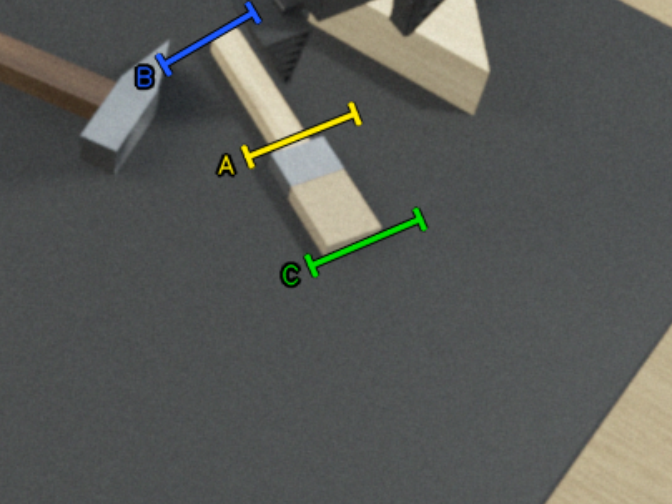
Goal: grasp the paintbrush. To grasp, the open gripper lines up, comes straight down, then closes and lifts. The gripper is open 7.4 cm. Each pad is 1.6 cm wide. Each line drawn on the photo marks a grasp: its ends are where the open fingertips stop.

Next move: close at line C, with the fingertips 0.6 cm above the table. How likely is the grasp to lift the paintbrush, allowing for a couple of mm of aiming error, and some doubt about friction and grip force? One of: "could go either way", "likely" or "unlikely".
likely
